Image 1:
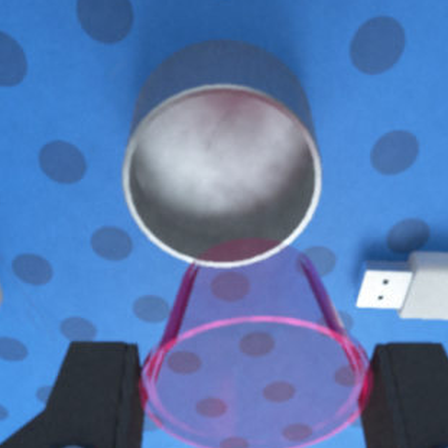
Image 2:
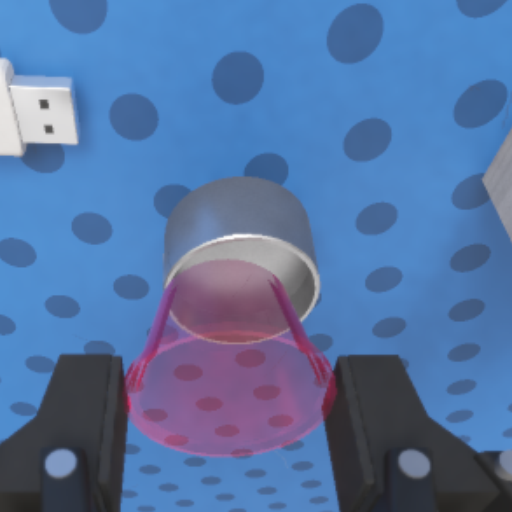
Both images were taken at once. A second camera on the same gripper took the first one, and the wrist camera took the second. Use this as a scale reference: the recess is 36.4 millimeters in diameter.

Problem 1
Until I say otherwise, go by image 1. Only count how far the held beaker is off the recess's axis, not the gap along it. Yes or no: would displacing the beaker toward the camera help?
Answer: Yes
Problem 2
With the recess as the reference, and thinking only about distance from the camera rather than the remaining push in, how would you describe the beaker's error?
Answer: Further from the camera than the target
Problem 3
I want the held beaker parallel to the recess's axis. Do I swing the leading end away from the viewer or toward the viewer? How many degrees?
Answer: Away, 4°
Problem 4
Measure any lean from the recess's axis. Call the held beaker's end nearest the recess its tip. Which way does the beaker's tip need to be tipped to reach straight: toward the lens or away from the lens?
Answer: Away from the lens, by 4°.
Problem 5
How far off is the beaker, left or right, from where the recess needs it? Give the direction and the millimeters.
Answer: 5 mm right
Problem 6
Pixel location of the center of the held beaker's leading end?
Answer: [250, 293]
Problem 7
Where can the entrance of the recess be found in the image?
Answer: [222, 188]
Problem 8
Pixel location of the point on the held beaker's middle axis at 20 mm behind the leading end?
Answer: [254, 374]
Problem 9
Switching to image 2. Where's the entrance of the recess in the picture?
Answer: [241, 297]
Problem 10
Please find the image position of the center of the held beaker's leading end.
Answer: [223, 309]
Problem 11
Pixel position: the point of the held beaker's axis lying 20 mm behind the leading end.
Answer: [227, 384]
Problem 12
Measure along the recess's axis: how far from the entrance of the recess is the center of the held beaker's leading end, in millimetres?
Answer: 16 mm
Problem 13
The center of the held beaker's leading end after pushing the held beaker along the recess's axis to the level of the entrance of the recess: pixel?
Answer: [221, 257]
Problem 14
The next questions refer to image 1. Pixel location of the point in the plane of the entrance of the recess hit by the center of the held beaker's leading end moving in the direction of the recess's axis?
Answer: [247, 244]
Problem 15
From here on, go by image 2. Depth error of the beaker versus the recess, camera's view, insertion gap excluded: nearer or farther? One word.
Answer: nearer
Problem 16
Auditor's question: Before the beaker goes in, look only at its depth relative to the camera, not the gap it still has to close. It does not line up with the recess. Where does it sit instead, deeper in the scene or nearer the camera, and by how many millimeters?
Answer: Nearer the camera, 14 mm
